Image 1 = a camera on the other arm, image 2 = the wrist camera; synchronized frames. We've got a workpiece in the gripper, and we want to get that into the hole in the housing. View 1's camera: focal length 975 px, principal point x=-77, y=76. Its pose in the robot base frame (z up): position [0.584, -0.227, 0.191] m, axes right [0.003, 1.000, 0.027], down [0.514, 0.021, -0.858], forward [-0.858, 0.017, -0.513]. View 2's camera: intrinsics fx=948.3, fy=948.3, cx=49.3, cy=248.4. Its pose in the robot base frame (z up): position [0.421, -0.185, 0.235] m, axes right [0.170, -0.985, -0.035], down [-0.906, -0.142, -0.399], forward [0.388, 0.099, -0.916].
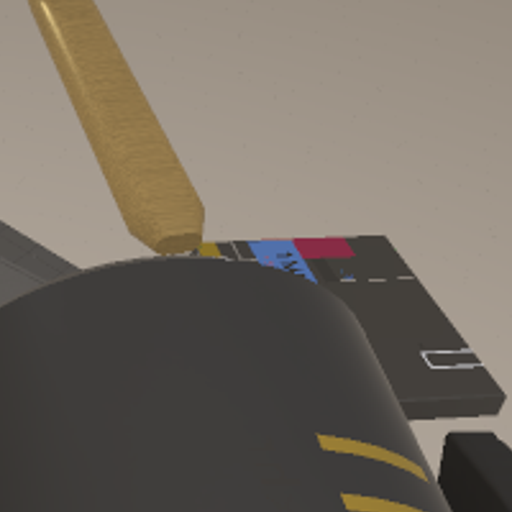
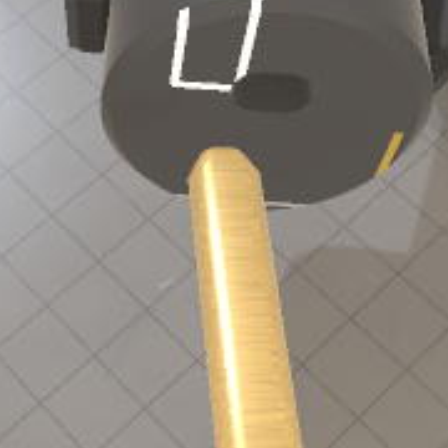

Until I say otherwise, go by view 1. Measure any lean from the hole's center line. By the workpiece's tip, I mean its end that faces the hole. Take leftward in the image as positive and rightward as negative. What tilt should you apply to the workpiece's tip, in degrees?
6°
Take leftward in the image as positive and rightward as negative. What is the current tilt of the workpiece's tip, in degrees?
-6°
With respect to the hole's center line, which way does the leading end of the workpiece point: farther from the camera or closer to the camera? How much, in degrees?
2° farther
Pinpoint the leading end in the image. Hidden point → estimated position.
x=178, y=244
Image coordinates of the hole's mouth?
x=141, y=350
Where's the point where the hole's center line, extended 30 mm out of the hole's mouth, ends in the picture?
x=89, y=161
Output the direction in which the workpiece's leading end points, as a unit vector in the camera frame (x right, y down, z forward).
[0.18, 0.64, -0.75]
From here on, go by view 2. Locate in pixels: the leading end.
x=221, y=156
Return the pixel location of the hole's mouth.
x=271, y=93
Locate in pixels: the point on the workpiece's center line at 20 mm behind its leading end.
x=236, y=273
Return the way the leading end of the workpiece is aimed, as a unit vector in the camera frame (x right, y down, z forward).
[-0.01, -0.84, 0.54]
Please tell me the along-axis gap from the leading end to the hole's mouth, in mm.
14
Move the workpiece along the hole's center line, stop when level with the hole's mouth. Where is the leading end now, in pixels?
x=222, y=84
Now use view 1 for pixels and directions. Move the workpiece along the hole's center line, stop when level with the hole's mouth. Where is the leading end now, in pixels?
x=212, y=341
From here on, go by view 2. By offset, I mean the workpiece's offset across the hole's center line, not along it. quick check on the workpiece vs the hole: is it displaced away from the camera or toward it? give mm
toward the camera, 2 mm
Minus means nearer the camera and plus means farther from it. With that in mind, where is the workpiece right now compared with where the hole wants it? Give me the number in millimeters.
-2 mm
